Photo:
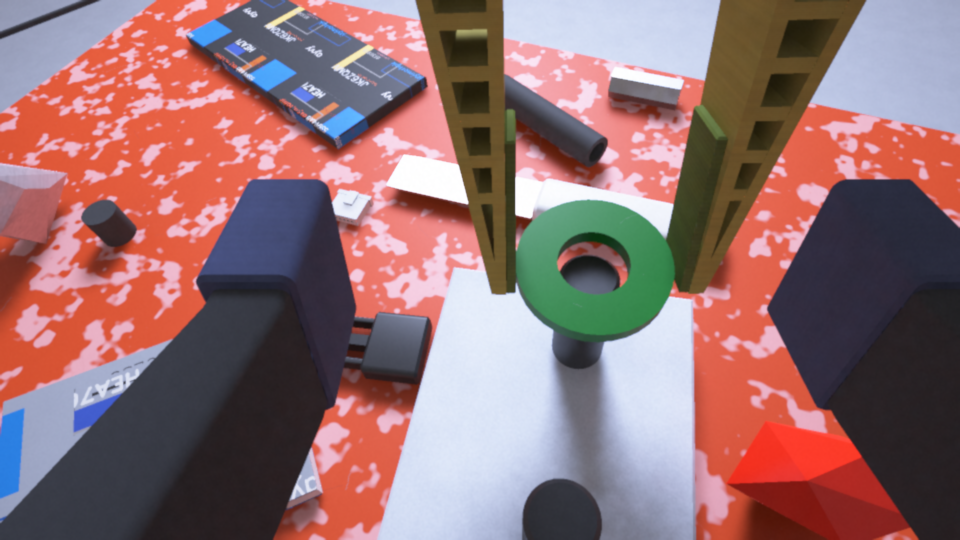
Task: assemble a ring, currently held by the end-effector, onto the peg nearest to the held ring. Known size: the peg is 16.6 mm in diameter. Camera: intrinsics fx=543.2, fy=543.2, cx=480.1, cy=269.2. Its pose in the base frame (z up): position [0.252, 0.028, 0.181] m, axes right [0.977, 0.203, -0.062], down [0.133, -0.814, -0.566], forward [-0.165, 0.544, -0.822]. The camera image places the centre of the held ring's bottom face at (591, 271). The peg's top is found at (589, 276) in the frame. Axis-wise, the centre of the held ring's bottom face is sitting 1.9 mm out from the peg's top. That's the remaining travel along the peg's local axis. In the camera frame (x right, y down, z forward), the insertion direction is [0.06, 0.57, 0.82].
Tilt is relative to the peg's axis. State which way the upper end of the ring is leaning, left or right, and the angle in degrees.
Right, 2 degrees
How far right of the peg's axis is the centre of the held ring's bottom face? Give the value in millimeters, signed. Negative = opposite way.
0.2
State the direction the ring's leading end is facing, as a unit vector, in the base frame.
[-0.03, 0.08, -1.00]
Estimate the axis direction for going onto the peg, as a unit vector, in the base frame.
[0.00, 0.00, -1.00]
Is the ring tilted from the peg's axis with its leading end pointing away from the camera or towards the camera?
Away
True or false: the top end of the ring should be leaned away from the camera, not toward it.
True
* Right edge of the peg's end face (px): (616, 281)
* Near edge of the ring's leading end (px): (578, 340)
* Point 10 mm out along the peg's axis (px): (593, 254)
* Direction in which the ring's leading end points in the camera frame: [0.05, 0.50, 0.87]
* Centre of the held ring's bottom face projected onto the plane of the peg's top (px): (590, 275)
